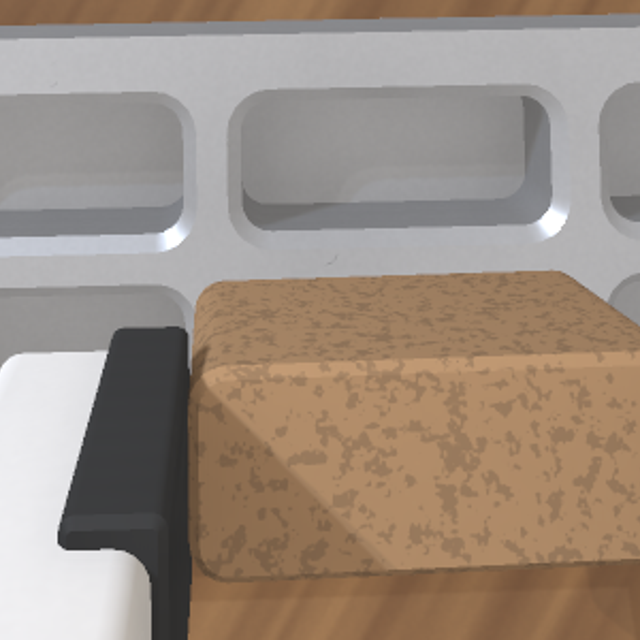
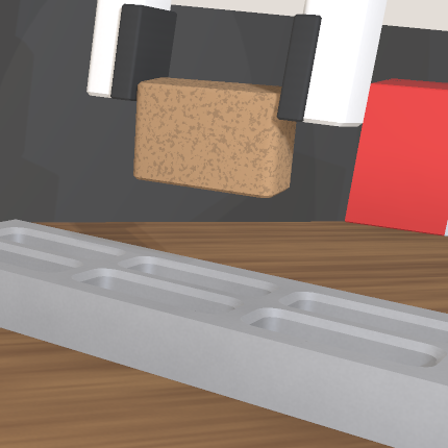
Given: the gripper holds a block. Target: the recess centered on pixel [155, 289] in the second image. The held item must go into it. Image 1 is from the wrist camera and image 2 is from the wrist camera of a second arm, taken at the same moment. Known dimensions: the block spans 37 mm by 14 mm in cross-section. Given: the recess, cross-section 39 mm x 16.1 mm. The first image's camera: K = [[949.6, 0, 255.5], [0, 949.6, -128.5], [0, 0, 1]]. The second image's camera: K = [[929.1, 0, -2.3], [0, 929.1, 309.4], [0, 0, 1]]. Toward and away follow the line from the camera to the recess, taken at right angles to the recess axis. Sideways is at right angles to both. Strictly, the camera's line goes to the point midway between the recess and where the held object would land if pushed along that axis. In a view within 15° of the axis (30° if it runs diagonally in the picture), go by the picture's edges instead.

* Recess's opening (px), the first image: (399, 166)
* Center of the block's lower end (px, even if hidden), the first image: (390, 351)
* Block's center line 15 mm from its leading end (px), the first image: (425, 416)
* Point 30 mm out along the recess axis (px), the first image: (456, 251)
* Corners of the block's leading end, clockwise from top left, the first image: (202, 287), (570, 275), (579, 415), (203, 430)
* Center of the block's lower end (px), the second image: (209, 183)
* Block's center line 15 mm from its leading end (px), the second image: (213, 122)
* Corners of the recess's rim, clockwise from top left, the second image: (72, 278), (105, 268), (241, 301), (213, 313)
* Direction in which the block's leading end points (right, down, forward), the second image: [0.01, 0.93, 0.35]
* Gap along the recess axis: 26.7 mm
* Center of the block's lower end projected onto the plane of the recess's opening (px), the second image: (194, 287)
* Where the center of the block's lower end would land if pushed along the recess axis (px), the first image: (354, 252)
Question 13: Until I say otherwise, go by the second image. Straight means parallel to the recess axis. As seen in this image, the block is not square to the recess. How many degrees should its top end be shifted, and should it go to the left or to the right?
4 degrees, to the right
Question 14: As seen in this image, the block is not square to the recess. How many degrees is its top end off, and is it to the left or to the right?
4 degrees, to the left
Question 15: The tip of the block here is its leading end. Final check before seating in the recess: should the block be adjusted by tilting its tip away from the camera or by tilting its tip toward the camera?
It should be adjusted by tilting its tip 5° toward the camera.
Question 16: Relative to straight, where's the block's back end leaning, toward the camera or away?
It's leaning toward the camera.
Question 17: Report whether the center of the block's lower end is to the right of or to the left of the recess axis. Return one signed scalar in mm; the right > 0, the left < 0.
9.6
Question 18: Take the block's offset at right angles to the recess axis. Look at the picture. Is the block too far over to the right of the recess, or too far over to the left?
right
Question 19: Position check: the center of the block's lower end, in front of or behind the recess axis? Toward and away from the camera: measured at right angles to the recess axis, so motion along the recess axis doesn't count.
Behind
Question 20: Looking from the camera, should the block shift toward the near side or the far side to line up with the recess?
Near side
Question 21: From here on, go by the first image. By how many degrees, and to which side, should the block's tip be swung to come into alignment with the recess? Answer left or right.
4 degrees, right
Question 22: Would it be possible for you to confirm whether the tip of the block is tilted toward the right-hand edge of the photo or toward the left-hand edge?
It is tilted toward the left-hand edge.
